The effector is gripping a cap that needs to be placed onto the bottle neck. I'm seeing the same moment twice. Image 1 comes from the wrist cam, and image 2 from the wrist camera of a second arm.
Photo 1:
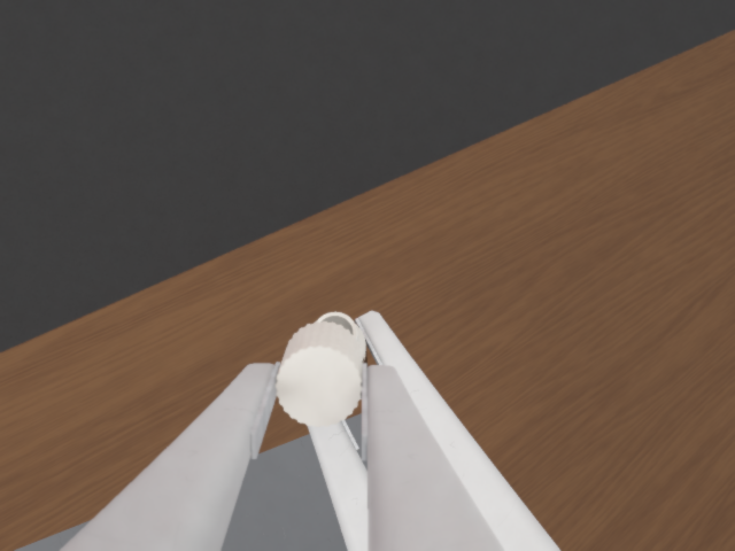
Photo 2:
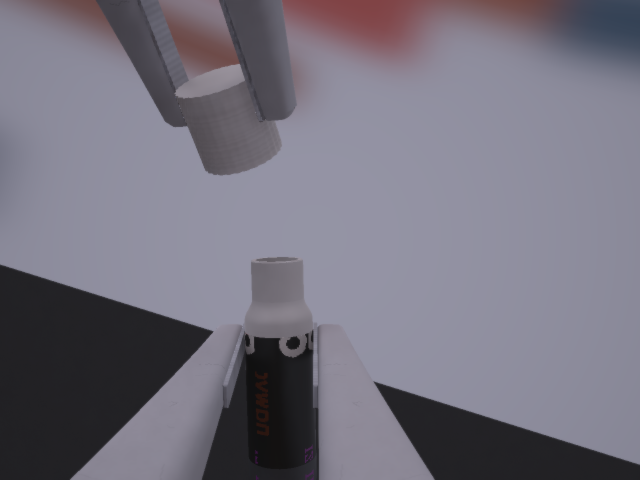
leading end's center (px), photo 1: (323, 358)
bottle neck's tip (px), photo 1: (334, 333)
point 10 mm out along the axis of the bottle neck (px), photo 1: (332, 325)
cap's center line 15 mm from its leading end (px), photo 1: (319, 380)
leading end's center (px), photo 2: (243, 155)
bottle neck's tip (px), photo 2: (277, 259)
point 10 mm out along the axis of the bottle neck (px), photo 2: (275, 221)
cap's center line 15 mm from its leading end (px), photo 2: (222, 96)
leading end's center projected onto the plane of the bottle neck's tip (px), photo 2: (246, 264)
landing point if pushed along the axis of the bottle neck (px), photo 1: (330, 375)

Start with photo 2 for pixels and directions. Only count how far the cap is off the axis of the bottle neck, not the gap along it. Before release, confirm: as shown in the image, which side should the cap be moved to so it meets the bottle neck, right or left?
Right

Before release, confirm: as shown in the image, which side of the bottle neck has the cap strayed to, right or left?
Left

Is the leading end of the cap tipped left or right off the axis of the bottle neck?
right

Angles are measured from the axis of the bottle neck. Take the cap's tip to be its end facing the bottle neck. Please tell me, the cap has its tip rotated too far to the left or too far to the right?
Too far to the right.

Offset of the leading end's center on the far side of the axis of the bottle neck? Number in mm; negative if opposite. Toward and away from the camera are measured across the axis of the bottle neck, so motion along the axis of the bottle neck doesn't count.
-9.9

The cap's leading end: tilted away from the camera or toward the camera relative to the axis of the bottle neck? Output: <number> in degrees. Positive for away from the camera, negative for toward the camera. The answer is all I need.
27

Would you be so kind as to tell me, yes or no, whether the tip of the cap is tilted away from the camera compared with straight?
Yes

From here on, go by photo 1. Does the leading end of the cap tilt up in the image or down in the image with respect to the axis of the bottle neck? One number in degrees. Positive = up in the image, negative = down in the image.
31
